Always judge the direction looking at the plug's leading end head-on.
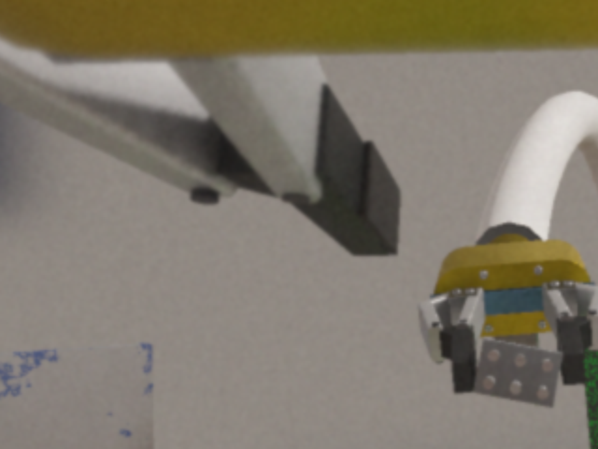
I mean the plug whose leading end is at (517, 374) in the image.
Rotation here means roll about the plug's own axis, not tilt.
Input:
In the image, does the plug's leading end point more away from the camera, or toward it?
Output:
Toward
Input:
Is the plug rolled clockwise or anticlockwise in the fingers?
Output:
Clockwise
